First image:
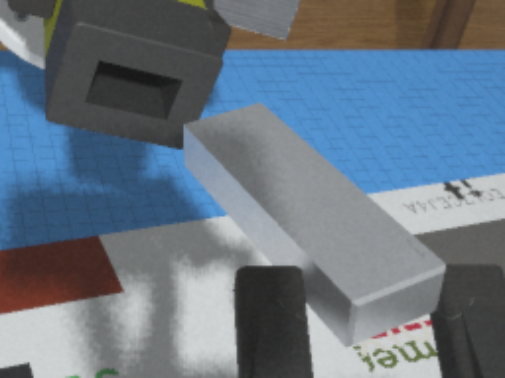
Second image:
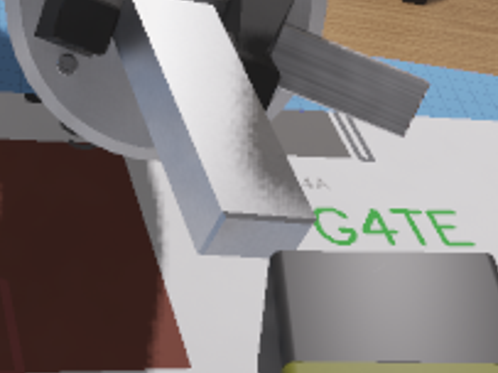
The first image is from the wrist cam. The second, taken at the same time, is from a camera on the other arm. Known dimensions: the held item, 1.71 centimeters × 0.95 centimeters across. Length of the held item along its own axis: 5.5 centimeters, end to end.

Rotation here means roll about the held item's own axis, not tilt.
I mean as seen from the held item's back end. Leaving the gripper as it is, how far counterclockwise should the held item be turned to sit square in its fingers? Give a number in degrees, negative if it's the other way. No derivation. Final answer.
-2
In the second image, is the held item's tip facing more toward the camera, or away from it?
Toward
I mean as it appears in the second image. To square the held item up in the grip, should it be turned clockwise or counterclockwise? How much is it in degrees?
2° counterclockwise
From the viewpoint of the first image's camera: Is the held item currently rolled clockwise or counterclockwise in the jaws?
Counterclockwise
